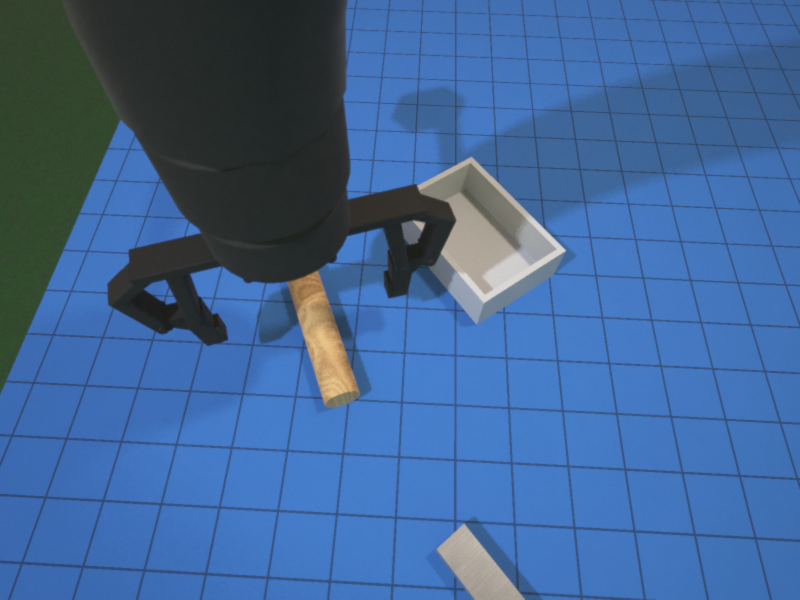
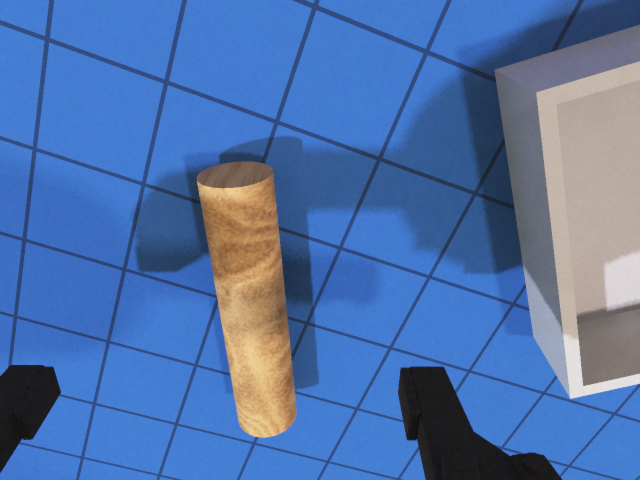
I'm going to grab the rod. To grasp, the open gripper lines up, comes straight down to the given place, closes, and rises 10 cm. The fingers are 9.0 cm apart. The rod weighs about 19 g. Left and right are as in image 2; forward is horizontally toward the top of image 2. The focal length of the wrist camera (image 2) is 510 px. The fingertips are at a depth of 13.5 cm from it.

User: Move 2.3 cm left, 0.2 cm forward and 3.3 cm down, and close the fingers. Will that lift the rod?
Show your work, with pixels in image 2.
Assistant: Open fingertips: (31, 300) and (313, 302)
Their height above the table: 0.8 cm
Way in: clear.
The fingers overlap it by 1.3 cm from their tips.
Width at the pads: 2.0 cm
Once gripped, the pads press on it head-on.
Weight: about 19 g
Center of mass: (253, 309), 0.1 cm horizontally from the middle of where it's gripped
The pads can hold that.
Answer: Yes

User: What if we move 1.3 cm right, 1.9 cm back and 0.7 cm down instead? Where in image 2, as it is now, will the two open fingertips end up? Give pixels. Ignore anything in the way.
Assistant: (129, 410) and (434, 411)

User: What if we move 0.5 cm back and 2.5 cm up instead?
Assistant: (11, 475) and (413, 475)

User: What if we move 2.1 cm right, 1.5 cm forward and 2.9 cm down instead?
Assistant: (159, 273) and (457, 274)

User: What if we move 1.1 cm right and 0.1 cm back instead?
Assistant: (100, 380) and (439, 381)

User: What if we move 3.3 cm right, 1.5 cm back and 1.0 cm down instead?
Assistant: (197, 393) and (501, 394)
